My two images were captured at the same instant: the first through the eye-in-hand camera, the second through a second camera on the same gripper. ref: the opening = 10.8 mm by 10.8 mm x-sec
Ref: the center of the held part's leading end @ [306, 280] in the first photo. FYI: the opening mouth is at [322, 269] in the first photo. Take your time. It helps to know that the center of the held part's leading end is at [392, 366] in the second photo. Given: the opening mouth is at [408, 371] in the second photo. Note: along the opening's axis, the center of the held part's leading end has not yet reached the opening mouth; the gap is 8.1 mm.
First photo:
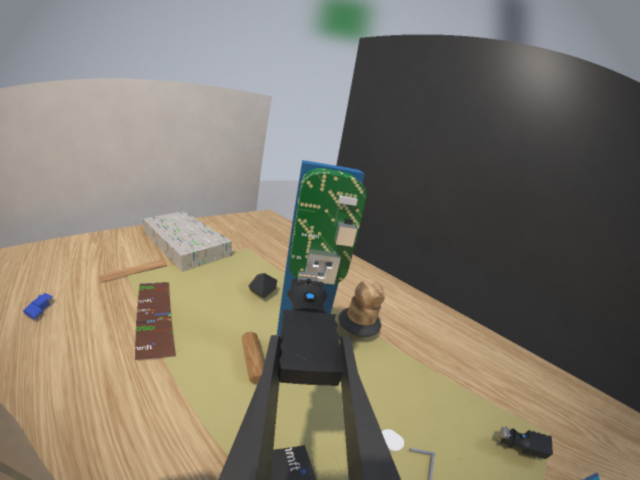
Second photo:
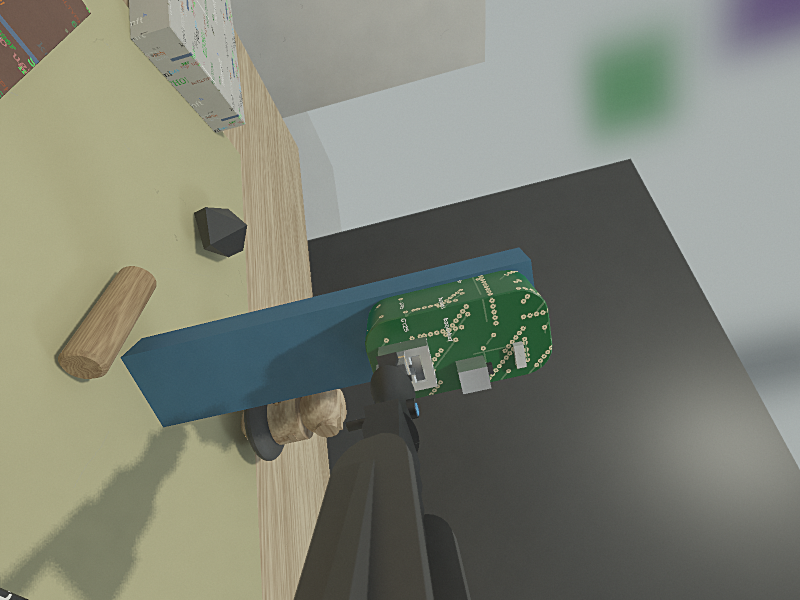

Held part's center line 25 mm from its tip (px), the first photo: [307, 307]
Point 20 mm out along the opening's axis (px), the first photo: [325, 288]
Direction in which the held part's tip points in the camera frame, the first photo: [-0.04, -0.38, 0.93]
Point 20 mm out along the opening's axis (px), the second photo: [410, 406]
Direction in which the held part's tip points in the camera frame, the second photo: [-0.02, -0.41, 0.91]
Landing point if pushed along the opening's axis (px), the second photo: [392, 353]
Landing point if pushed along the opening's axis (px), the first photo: [306, 273]

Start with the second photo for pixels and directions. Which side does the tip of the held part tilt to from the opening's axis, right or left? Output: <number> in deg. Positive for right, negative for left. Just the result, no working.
0.0

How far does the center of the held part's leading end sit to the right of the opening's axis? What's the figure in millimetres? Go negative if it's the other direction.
-5

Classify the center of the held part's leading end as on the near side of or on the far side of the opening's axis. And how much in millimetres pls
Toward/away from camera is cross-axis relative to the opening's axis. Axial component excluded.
8 mm to the near side
